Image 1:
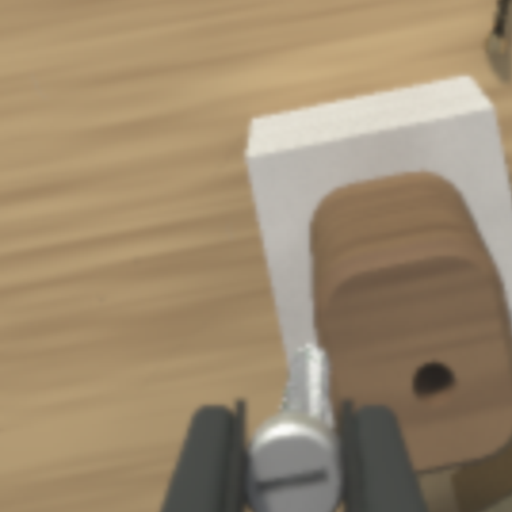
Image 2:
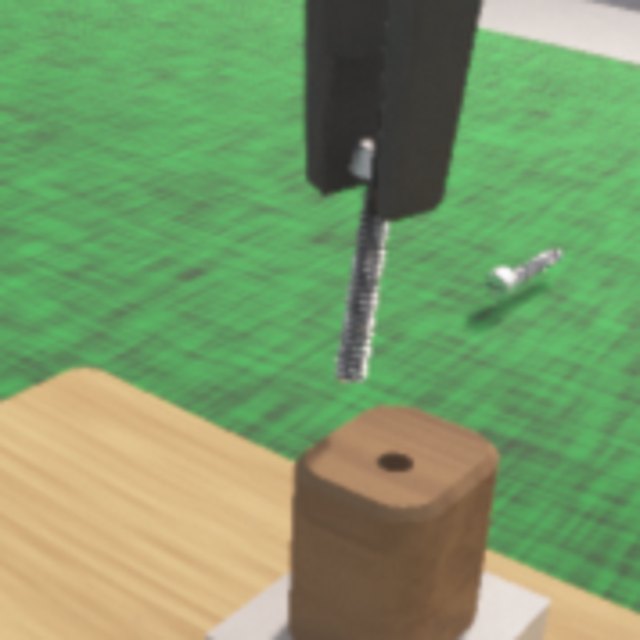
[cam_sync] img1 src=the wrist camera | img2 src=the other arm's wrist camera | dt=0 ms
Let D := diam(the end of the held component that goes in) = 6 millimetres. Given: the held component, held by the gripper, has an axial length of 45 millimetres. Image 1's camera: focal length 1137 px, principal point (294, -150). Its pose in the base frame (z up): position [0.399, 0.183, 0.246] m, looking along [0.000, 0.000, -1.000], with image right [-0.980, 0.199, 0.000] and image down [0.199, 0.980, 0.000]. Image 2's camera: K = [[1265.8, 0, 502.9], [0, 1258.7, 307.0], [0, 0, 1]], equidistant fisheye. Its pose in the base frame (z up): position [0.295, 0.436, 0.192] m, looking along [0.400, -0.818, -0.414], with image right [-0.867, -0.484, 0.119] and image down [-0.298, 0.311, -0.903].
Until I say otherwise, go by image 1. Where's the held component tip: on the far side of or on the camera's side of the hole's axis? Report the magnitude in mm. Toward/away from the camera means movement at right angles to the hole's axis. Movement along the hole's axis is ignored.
Camera's side, 8.8 mm
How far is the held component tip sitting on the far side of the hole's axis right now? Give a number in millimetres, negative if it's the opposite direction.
-8.8
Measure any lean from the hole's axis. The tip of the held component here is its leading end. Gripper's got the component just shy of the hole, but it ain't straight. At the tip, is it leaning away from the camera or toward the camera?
Away
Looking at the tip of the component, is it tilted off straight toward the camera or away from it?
Away
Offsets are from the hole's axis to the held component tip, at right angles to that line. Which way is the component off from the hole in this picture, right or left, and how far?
Left, 18.1 mm
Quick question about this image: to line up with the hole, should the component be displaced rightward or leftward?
It should be displaced rightward.
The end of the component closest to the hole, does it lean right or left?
It leans right.
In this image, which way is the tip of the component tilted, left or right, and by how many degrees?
Right, 2 degrees
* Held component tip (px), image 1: (310, 365)
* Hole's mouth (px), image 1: (434, 383)
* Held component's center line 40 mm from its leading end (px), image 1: (295, 465)
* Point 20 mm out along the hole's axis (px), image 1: (452, 452)
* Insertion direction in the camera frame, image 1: [0.00, 0.00, 1.00]
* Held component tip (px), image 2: (349, 378)
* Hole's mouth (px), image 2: (395, 462)
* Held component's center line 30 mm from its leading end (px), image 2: (373, 226)
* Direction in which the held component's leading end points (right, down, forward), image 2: [-0.18, 0.95, 0.26]
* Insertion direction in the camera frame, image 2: [-0.12, 0.90, 0.41]
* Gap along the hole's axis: 7.1 mm
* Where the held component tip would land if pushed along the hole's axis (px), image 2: (346, 410)
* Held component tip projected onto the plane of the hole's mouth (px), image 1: (309, 345)
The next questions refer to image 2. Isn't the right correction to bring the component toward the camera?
Yes
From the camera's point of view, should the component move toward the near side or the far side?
Toward the near side.
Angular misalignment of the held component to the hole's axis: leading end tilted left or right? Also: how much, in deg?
Left, 4 degrees
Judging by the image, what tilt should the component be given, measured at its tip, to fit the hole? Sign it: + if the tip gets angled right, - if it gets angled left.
4°
